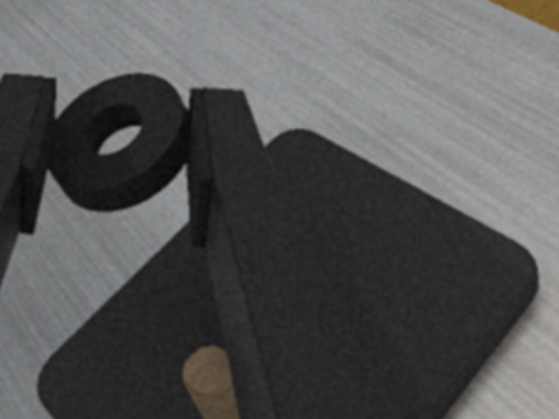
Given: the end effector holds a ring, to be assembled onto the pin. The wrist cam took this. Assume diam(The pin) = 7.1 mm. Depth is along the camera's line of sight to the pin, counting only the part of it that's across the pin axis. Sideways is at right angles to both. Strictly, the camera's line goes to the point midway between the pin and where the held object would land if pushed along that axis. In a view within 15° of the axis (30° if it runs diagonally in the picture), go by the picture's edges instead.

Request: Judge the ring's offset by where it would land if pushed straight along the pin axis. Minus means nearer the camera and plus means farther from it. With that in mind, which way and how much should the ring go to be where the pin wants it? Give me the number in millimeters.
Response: -39 mm
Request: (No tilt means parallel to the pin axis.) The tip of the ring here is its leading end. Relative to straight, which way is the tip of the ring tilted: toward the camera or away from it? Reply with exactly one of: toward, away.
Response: toward
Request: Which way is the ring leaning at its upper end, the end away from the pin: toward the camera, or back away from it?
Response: Back away from it
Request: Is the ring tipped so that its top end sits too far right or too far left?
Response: left
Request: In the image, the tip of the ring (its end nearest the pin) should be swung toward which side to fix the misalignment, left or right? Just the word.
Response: left
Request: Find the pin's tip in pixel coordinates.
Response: (207, 369)
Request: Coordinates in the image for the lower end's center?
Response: (126, 151)
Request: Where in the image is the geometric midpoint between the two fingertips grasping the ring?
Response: (121, 112)
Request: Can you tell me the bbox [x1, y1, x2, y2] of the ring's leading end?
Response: [60, 96, 194, 213]
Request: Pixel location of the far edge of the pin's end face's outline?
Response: (198, 351)
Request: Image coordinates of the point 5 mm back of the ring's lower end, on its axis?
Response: (114, 132)
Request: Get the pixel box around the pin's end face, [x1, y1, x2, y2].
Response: [185, 348, 229, 392]
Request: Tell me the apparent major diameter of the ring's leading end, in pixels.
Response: 148
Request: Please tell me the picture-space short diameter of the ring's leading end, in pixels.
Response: 101
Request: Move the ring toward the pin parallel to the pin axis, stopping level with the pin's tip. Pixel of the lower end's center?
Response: (134, 166)
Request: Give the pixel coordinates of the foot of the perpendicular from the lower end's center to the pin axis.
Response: (198, 353)
